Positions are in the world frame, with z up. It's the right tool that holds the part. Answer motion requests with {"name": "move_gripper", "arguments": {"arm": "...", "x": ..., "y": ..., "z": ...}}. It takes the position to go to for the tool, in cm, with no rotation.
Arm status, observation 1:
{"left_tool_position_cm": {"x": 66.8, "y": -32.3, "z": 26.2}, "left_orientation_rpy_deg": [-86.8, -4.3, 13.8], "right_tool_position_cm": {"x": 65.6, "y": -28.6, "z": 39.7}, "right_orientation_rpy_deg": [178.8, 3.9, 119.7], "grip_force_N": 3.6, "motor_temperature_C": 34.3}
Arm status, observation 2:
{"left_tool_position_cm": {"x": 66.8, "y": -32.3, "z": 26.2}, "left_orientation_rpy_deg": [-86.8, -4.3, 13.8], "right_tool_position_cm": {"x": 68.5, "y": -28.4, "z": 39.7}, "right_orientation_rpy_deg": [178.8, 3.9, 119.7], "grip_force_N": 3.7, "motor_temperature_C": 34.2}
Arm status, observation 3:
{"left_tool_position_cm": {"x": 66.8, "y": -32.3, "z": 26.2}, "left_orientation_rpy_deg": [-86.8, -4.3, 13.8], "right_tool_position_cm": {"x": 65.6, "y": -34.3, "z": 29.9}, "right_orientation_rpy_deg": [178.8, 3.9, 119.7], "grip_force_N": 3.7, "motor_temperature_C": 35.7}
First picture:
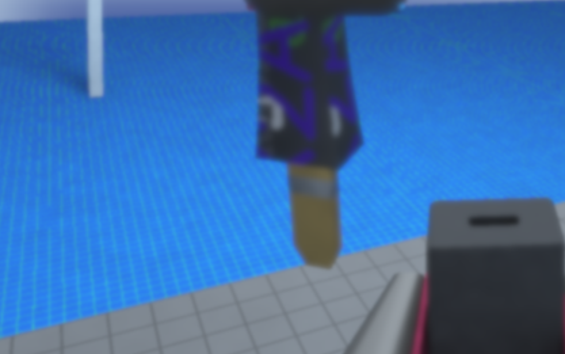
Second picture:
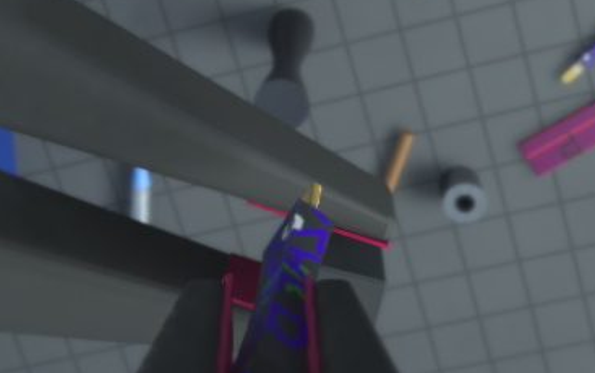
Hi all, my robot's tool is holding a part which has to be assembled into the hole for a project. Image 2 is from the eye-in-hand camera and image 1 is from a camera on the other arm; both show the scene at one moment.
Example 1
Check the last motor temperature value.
35.7 C
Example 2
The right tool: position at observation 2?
{"x": 68.5, "y": -28.4, "z": 39.7}
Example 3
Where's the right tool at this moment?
{"x": 65.6, "y": -34.3, "z": 29.9}
